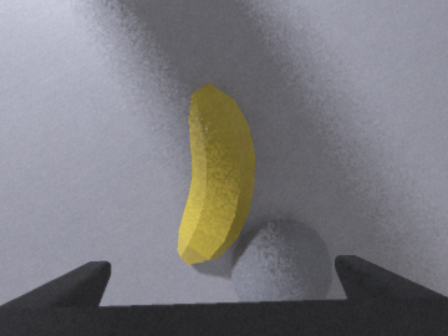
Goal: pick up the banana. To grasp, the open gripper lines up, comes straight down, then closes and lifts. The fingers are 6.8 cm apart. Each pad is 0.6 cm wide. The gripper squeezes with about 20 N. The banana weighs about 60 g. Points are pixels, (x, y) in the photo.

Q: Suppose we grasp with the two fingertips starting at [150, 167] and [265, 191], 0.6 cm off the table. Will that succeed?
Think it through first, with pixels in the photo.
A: Way in: clear.
The fingers overlap it by 2.5 cm from their tips.
Width at the pads: 3.4 cm
Once gripped, the pads press on it head-on.
Weight: about 60 g
Center of mass: [216, 179], 0.1 cm horizontally from the middle of where it's gripped
The pads can hold that.
Answer: Yes
